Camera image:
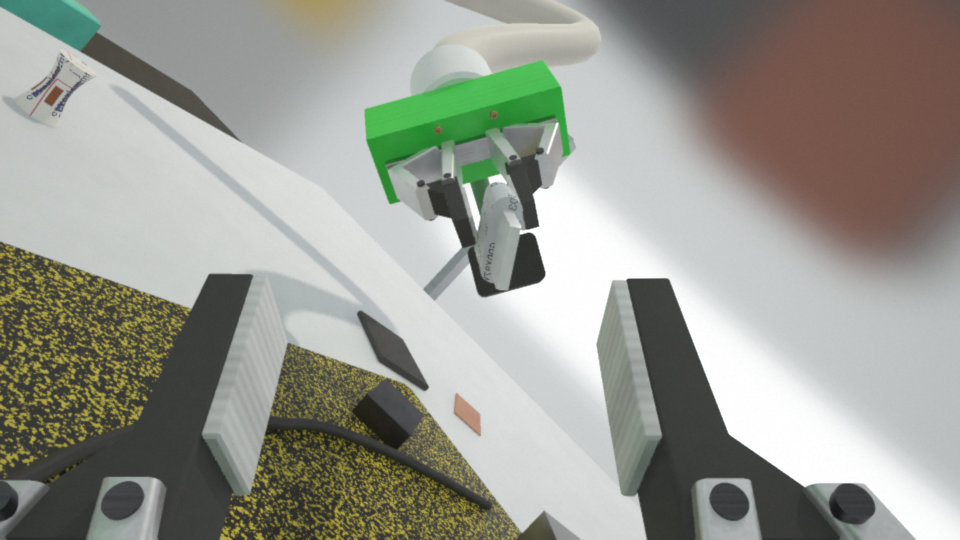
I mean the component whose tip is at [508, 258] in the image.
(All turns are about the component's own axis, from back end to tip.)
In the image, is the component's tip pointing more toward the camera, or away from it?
Toward
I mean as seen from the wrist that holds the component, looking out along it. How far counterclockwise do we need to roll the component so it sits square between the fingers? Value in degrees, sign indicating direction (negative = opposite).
-25
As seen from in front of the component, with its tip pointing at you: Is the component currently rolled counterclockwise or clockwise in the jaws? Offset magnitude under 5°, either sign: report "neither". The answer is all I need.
Clockwise
